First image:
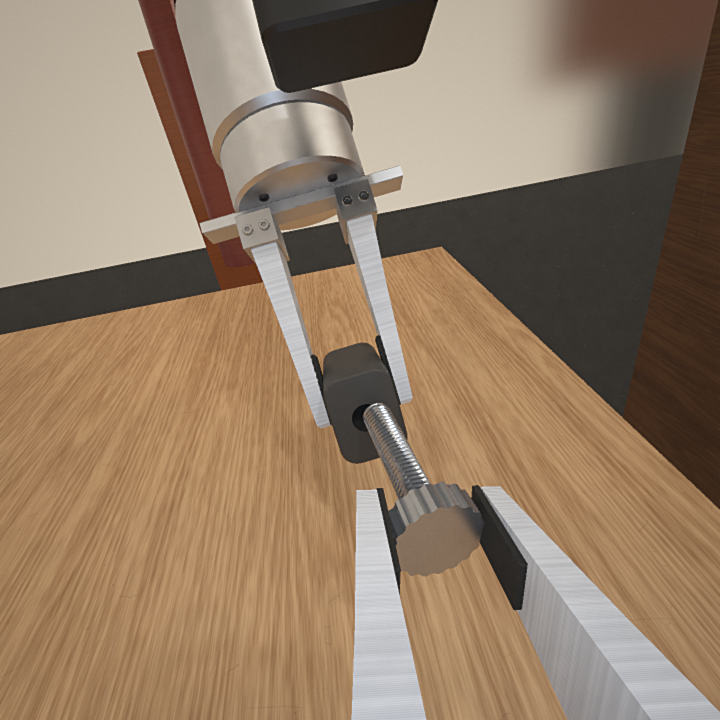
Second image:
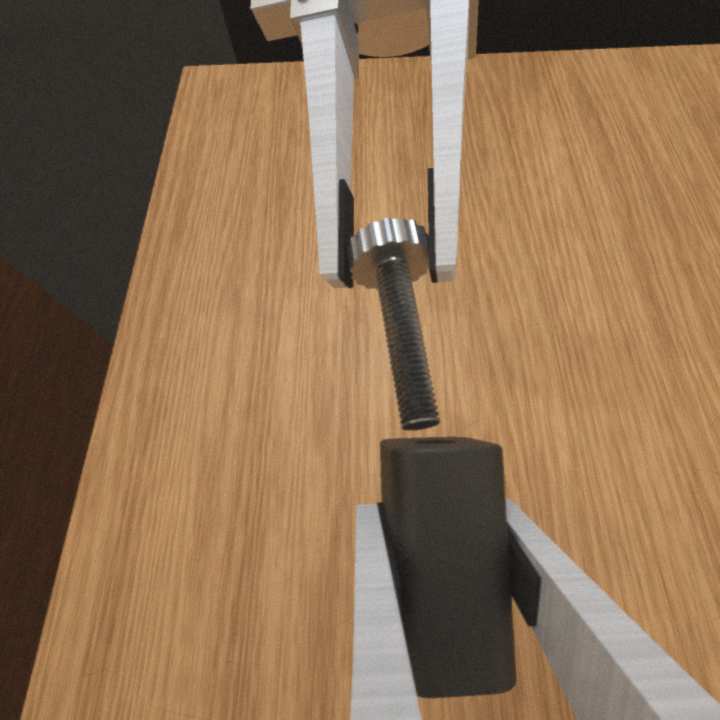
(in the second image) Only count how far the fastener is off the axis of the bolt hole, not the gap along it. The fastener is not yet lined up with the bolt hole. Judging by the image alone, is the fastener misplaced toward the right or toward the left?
Toward the left
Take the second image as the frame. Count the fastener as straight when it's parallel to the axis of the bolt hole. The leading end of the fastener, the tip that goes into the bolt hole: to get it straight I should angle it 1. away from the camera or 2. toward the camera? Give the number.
1
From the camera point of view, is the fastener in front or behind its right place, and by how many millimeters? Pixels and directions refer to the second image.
In front, 3.3 mm
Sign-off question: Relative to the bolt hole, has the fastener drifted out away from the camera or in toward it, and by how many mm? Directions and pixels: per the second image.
In toward the camera, 3.3 mm
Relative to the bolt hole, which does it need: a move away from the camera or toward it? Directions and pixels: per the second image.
away
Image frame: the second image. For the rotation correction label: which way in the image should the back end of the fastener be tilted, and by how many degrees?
Right, 8°
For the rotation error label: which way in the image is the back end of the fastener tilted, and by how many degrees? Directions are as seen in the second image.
Left, 8°
